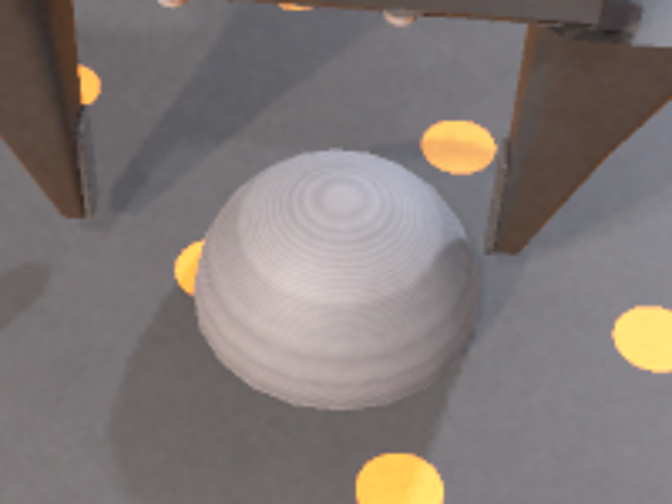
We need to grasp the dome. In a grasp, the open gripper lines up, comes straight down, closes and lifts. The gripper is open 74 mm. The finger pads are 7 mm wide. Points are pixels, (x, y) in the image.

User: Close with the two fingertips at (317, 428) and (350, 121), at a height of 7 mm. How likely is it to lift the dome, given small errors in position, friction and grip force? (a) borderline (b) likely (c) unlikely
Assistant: b
